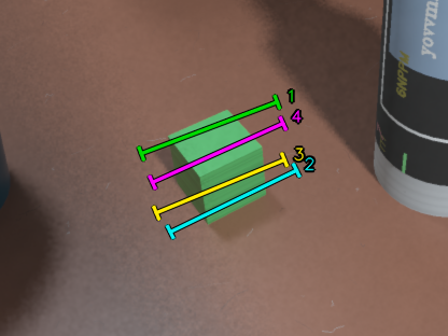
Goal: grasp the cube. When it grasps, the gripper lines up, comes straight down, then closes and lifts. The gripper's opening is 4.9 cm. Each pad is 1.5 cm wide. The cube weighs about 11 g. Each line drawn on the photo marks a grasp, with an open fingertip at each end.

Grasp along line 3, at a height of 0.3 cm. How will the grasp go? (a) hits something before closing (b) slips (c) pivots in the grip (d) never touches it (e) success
e
